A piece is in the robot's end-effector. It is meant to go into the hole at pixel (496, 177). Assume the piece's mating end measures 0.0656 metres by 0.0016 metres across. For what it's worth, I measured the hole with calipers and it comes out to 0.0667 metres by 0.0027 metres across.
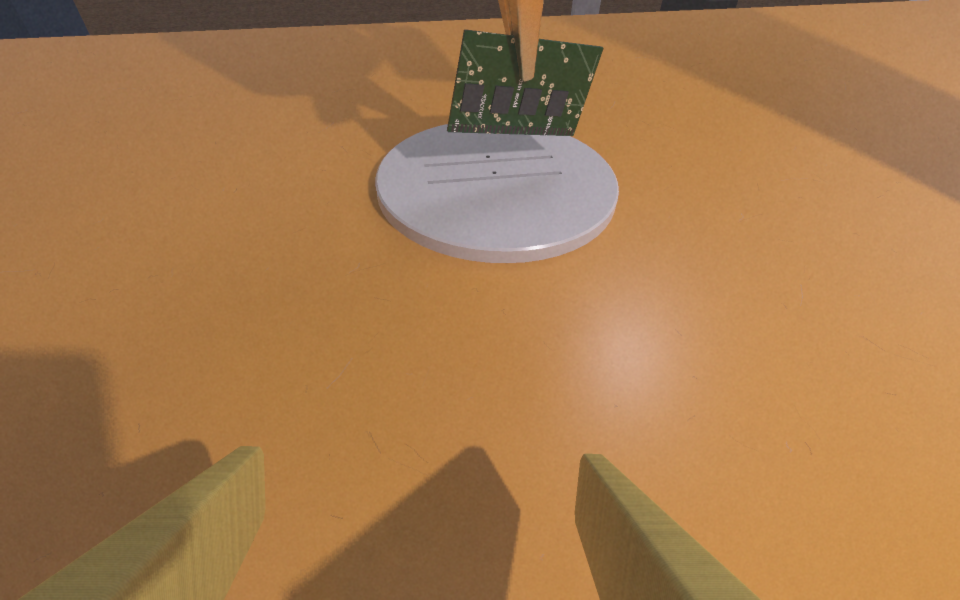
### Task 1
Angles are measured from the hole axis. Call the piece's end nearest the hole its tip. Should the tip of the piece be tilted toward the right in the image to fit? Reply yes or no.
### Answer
yes
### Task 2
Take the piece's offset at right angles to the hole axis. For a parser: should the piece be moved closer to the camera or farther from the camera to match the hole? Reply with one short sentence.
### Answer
It should be moved closer to the camera.
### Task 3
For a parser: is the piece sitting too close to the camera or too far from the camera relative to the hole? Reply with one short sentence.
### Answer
It is too far from the camera.
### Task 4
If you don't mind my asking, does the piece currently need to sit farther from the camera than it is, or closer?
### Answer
closer
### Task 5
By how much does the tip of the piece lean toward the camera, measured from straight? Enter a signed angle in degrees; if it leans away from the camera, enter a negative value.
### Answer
4°
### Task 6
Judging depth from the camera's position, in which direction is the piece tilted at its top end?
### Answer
Away from the camera's position
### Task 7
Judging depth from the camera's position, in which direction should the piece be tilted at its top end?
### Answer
Toward the camera's position
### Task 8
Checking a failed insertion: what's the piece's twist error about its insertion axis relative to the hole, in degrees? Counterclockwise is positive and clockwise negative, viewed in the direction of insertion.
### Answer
11°
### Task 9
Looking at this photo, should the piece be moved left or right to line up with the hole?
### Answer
It should be moved left.
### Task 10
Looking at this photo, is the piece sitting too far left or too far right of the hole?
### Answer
It's sitting too far right.
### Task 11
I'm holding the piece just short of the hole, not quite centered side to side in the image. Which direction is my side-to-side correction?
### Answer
Leftward.
